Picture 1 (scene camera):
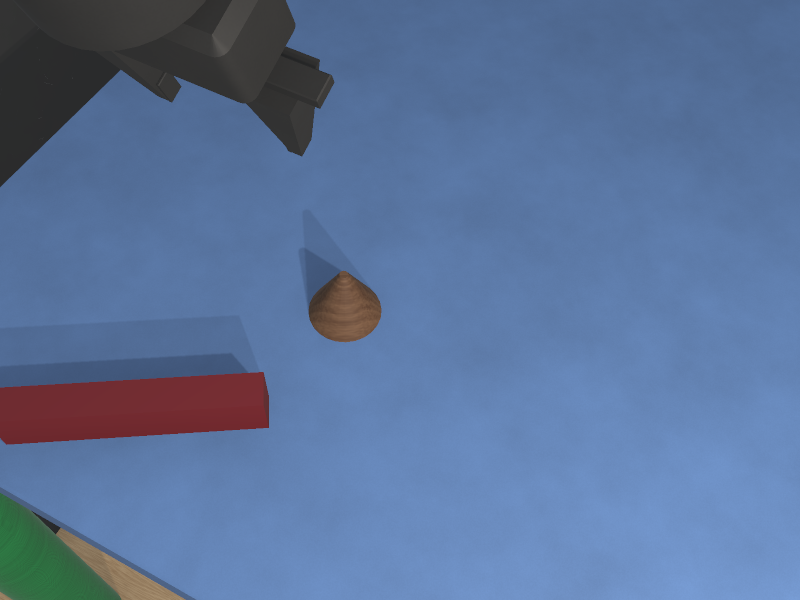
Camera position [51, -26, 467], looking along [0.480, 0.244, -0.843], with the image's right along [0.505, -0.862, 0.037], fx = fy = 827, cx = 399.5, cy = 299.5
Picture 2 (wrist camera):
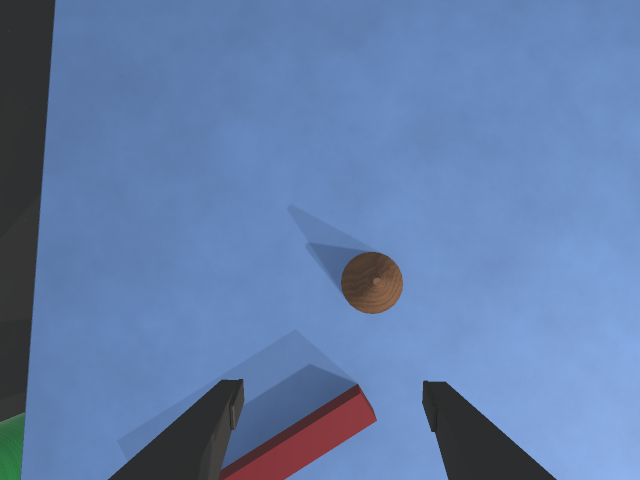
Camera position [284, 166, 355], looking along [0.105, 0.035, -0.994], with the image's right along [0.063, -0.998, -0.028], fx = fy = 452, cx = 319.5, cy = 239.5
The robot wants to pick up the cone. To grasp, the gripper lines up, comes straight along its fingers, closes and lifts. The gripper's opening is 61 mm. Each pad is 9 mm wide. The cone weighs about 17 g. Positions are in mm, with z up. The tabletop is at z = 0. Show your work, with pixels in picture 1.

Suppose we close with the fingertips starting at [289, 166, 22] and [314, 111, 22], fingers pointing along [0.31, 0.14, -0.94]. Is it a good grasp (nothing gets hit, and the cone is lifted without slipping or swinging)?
Open fingertips: [303, 273] and [397, 284]
Their height above the table: 22 mm
Way in: clear.
The fingers overlap it by 23 mm from their tips.
They meet a corner or a slope.
That's too steep for friction to hold.
Answer: No
